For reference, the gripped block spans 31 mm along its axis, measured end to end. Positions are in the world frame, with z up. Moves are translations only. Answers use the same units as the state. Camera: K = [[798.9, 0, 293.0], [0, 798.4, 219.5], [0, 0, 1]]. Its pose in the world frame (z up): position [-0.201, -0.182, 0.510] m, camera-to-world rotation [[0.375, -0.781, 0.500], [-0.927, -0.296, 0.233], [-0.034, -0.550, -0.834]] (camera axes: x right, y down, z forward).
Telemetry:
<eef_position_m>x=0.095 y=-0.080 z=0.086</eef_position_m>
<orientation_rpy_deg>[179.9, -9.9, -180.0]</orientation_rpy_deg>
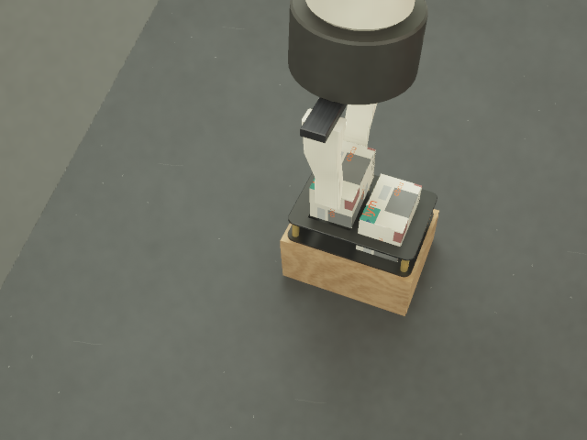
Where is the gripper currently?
x=0.095 y=-0.080 z=0.086
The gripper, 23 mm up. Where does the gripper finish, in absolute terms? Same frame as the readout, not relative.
x=0.095 y=-0.080 z=0.109
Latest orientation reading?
[179.9, -9.9, -180.0]
